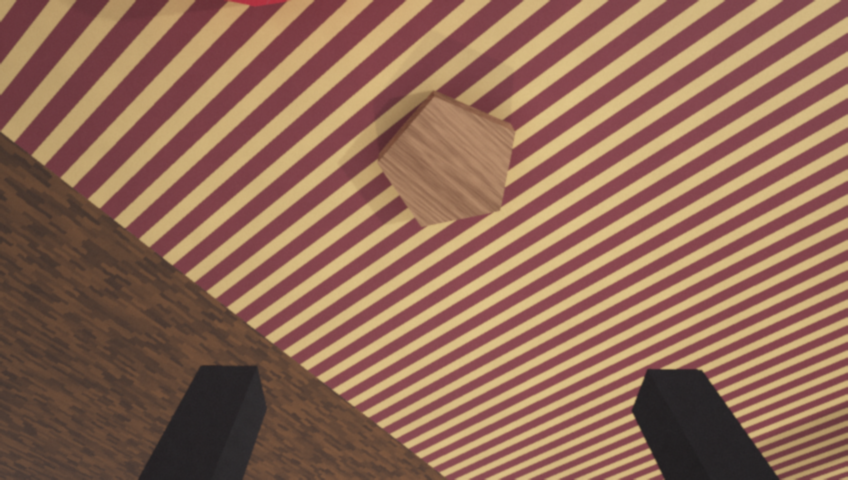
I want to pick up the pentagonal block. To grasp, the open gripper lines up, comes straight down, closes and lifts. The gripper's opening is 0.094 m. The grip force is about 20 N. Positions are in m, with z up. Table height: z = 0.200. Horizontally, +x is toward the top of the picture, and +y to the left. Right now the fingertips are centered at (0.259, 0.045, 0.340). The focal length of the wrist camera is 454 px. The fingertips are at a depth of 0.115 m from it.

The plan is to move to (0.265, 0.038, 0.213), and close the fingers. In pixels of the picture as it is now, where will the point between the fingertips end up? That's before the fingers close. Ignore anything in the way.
(448, 172)

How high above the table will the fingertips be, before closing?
0.013 m

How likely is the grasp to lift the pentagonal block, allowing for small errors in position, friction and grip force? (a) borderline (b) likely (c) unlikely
a
